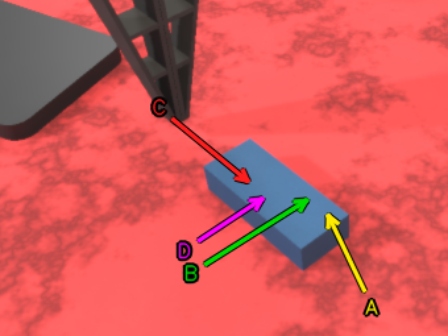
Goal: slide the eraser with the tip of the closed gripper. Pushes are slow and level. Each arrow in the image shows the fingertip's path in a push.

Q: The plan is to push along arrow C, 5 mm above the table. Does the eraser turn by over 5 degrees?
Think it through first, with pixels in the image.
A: The push goes from (172, 119) to (247, 180).
In the image, it goes mostly right.
The center of mass is at (275, 200).
The push's line passes through the center of mass.
Pushing right, through the center of mass, slides it with almost no turn.
Answer: No.
